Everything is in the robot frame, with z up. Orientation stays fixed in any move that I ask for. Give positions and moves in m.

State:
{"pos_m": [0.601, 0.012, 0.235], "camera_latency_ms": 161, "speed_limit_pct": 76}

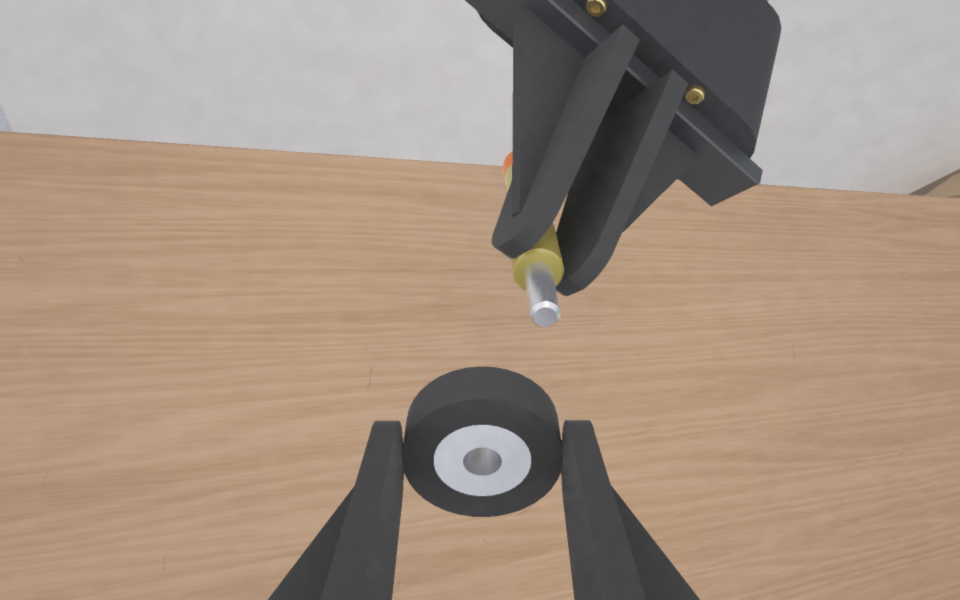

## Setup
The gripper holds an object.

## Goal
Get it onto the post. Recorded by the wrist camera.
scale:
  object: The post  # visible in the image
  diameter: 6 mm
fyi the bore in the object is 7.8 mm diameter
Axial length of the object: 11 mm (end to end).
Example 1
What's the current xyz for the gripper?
[0.601, 0.012, 0.235]
